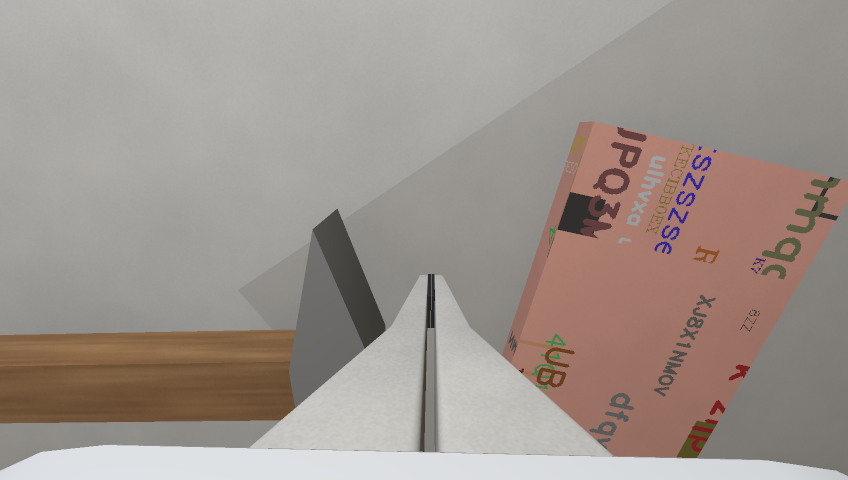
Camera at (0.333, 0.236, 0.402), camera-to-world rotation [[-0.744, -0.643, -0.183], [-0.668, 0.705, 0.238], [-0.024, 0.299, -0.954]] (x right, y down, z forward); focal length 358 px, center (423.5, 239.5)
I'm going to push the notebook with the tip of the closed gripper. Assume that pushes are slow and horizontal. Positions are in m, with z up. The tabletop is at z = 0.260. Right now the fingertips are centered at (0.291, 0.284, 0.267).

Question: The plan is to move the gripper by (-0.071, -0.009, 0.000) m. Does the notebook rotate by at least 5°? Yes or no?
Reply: Yes

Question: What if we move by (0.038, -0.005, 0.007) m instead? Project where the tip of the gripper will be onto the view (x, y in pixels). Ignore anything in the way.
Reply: (364, 225)

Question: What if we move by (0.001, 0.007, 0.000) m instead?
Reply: (417, 297)
